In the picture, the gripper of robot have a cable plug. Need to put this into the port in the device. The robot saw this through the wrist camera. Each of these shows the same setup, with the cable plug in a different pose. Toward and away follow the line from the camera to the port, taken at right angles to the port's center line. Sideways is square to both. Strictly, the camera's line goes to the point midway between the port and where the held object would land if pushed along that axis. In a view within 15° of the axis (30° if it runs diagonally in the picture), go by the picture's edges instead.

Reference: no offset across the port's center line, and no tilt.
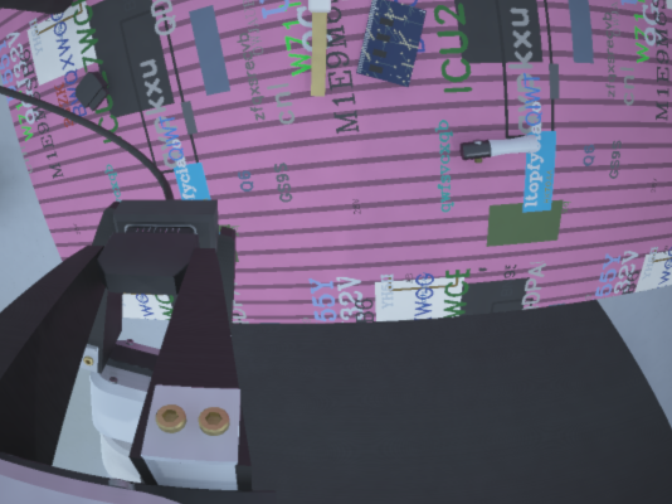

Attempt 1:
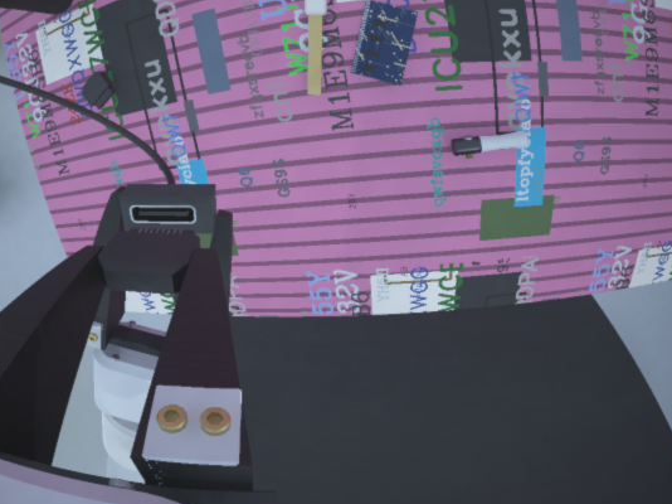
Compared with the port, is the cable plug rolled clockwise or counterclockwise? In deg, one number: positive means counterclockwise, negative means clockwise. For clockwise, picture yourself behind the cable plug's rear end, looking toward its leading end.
0
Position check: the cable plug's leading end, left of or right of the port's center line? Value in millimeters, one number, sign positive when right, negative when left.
4.0
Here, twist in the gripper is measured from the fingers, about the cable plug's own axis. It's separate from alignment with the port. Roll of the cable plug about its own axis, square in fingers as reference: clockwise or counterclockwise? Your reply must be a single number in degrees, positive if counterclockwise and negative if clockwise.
0
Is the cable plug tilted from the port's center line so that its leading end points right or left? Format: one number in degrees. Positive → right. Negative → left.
3
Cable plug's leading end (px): (162, 236)
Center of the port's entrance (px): (162, 214)
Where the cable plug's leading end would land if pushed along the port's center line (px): (170, 216)
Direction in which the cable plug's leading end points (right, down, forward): [0.03, -0.45, 0.89]

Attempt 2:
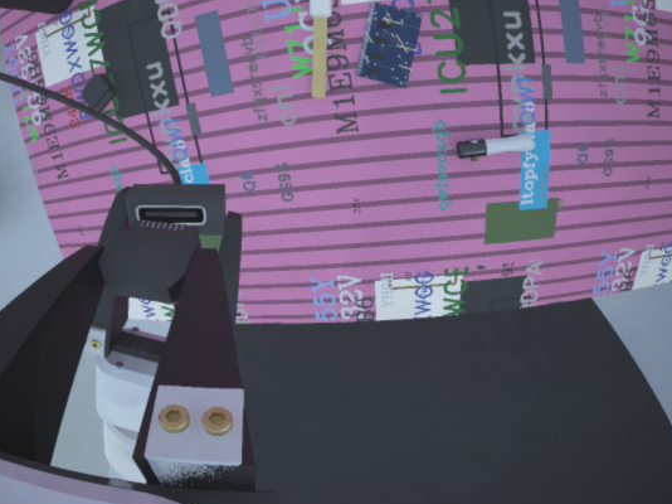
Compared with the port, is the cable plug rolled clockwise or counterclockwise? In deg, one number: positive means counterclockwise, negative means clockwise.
0
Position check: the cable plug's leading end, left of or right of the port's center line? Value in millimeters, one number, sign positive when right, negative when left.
0.1
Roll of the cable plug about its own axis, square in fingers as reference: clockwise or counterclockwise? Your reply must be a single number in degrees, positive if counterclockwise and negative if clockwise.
1
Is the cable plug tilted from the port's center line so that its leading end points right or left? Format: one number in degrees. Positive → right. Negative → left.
1
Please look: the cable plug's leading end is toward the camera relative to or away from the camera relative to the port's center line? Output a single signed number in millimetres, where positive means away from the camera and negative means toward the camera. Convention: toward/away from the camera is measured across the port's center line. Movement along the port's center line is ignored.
-0.1
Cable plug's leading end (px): (165, 228)
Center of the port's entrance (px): (170, 215)
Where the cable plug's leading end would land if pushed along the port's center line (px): (170, 214)
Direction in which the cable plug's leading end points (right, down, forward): [0.13, -0.67, 0.73]

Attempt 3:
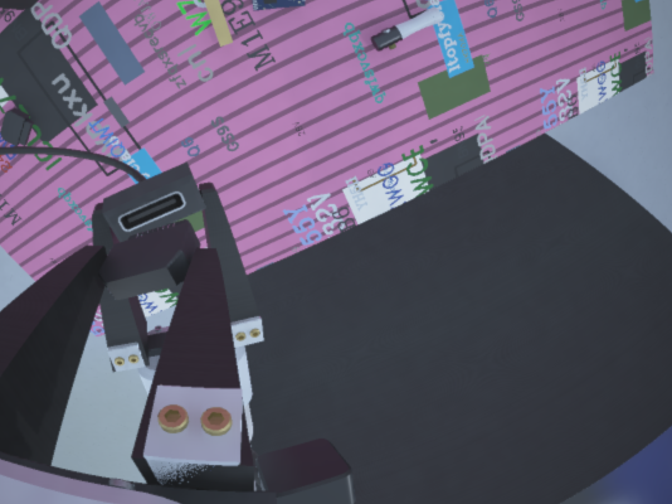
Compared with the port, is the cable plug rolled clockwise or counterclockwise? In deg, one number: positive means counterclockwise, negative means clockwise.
2
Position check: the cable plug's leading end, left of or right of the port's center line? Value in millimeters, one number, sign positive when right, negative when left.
2.0
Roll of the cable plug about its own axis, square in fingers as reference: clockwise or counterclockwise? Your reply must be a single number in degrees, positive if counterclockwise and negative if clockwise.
19
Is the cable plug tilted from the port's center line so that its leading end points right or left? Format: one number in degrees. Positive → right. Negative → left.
18
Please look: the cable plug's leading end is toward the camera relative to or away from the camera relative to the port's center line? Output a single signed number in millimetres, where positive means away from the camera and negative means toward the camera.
3.0
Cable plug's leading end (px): (160, 234)
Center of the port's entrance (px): (151, 211)
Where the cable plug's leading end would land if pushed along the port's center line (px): (156, 216)
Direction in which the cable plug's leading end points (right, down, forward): [-0.01, -0.50, 0.87]

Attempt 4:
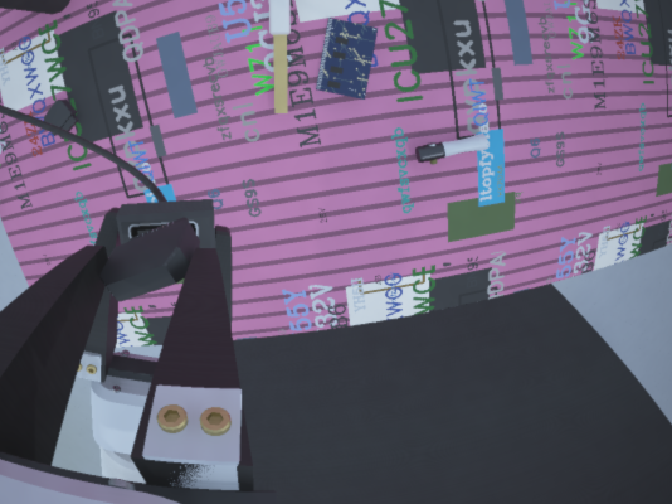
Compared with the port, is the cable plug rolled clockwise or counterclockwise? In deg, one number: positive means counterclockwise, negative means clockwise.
23
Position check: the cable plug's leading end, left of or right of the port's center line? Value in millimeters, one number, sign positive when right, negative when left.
-1.1
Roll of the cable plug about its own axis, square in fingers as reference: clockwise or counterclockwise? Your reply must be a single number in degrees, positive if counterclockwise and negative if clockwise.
23
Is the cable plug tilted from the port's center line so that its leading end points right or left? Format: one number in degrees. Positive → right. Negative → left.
7
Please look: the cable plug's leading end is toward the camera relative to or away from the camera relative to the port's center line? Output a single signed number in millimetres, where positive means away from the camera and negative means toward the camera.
-3.2
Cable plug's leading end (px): (160, 234)
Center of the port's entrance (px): (163, 232)
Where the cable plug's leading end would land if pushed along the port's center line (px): (161, 225)
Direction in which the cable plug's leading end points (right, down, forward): [-0.01, -0.50, 0.87]

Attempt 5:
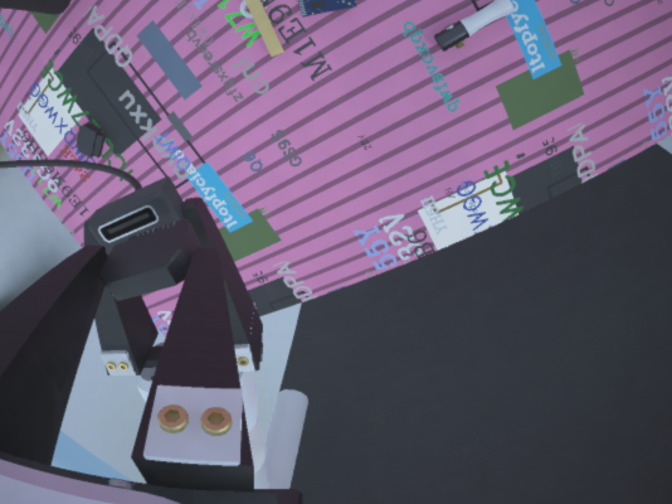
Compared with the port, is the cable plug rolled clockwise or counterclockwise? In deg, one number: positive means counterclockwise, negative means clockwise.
-4
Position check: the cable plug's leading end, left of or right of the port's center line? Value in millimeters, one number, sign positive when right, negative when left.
14.8
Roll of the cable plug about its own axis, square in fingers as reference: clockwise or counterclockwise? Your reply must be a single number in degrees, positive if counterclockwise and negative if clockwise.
20
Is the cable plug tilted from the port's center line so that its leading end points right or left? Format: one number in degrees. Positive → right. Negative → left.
0
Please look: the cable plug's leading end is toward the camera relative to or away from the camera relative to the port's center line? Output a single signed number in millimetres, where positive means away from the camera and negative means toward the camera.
-10.6
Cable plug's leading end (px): (160, 234)
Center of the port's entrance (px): (127, 224)
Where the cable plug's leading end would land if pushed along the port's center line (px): (165, 221)
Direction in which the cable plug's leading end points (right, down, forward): [-0.01, -0.50, 0.87]

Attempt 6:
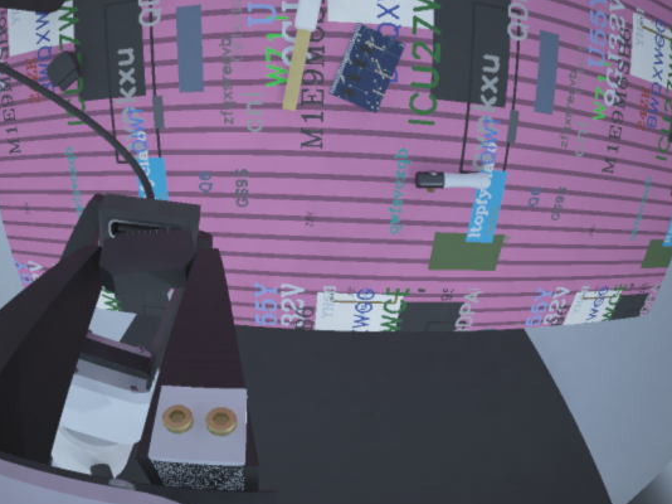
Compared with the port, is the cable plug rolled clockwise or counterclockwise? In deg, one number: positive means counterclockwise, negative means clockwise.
9
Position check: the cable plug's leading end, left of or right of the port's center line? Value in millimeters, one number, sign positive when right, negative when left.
2.3
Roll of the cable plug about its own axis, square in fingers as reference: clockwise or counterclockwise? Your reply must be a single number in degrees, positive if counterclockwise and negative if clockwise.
0
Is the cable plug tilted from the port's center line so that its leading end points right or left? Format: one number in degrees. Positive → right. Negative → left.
-8
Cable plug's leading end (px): (148, 237)
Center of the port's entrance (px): (144, 232)
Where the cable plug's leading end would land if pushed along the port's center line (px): (149, 233)
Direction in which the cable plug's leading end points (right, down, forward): [-0.28, -0.42, 0.86]

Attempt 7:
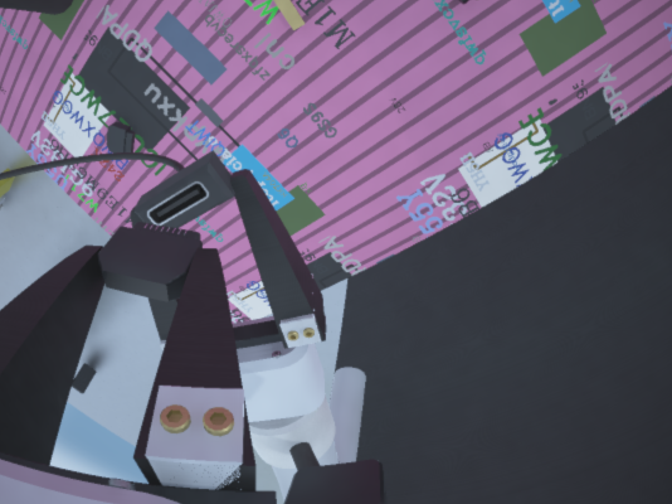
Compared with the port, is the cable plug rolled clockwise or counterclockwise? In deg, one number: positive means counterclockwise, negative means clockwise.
-36
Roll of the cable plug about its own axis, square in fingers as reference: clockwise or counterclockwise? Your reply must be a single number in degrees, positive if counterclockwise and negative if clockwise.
-3
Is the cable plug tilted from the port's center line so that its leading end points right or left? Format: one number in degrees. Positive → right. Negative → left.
8
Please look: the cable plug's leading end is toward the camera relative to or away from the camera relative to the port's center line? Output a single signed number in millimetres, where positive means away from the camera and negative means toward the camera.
5.2
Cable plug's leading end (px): (168, 233)
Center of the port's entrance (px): (176, 204)
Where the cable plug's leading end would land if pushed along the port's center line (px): (175, 214)
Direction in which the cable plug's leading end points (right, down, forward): [0.17, -0.53, 0.83]
